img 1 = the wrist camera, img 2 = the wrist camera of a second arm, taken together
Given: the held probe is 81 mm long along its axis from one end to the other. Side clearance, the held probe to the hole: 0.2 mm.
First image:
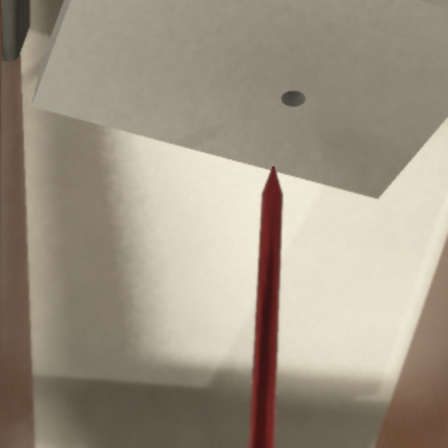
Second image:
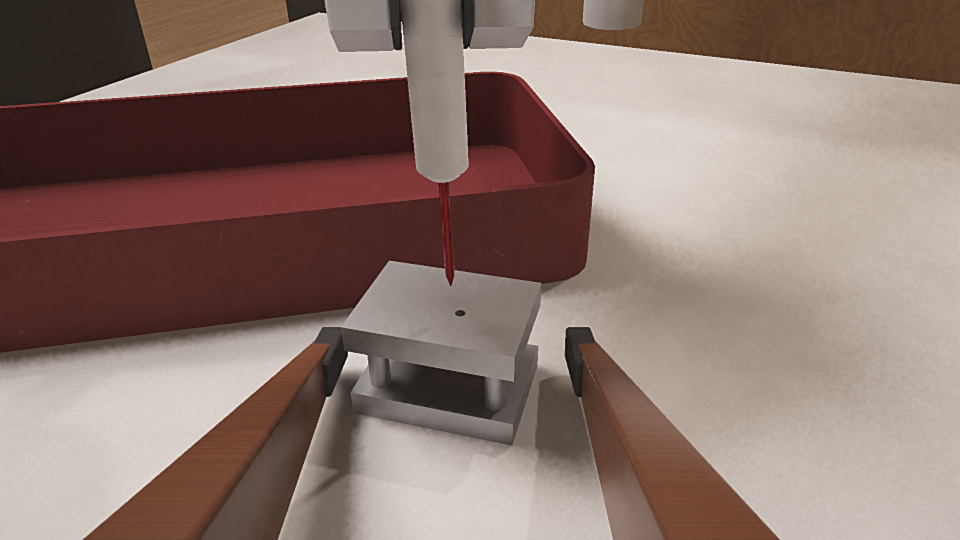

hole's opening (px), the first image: (293, 98)
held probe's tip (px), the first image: (273, 167)
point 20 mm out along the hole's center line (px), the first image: (295, 274)
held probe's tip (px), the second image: (450, 285)
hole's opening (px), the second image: (460, 313)
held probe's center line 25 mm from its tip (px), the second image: (443, 187)
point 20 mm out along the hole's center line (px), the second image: (457, 237)
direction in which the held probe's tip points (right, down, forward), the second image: [0.03, 0.79, 0.61]
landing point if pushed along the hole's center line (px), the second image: (452, 315)
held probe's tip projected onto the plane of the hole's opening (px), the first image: (273, 102)

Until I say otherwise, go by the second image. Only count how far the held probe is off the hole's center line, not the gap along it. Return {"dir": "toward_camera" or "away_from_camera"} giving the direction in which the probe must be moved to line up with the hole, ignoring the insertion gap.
{"dir": "away_from_camera"}

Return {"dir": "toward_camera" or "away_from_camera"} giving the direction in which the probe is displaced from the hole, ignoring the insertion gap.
{"dir": "toward_camera"}

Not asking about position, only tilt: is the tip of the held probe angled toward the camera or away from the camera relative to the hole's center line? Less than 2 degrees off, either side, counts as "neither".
away

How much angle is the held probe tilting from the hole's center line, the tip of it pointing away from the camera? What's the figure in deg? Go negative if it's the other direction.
4.6

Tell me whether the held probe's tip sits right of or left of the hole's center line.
left

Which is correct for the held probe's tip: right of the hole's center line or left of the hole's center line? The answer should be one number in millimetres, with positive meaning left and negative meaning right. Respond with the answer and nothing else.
1.9

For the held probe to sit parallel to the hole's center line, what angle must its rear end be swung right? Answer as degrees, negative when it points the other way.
1.4
